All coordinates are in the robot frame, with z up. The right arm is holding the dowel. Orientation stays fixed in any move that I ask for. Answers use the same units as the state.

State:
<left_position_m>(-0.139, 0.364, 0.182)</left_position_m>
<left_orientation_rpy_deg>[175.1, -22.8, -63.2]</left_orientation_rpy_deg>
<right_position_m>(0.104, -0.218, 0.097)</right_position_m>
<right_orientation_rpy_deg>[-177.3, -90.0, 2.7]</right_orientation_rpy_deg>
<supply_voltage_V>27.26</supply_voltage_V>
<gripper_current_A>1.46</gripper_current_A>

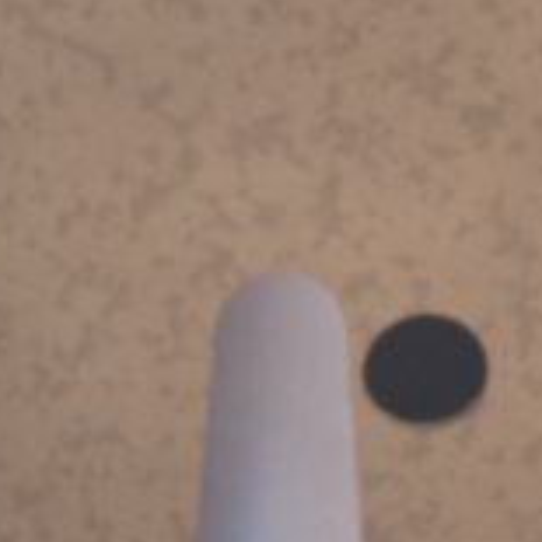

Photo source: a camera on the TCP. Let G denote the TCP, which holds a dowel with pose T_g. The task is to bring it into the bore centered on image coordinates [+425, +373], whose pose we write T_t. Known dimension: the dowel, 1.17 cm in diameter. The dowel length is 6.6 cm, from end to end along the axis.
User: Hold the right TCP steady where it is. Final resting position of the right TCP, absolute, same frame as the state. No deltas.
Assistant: (0.104, -0.218, 0.097)
